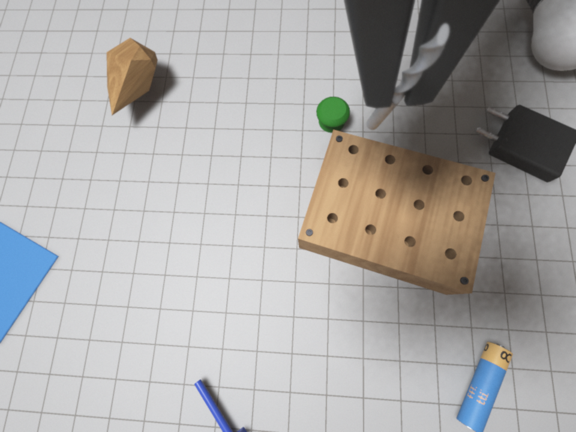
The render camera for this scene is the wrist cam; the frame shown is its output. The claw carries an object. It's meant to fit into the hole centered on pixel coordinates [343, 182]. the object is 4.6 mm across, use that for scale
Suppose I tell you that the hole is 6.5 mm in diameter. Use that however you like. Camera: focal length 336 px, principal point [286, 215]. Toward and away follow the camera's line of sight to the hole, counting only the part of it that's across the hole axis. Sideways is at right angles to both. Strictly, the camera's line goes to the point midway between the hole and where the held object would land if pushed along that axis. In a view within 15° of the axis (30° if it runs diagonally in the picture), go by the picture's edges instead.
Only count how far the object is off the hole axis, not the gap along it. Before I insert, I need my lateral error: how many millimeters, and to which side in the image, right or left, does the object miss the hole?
4 mm, right

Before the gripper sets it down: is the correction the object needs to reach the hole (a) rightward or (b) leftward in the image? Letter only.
b

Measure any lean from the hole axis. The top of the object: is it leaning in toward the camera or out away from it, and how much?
In toward the camera, 11.3 degrees

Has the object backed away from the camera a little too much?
No

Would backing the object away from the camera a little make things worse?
No

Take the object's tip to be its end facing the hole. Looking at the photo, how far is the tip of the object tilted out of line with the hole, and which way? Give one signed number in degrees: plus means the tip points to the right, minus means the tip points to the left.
-6.4°

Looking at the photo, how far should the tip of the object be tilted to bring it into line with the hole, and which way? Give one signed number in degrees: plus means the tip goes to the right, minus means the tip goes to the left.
6.4°

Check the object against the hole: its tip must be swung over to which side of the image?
Right
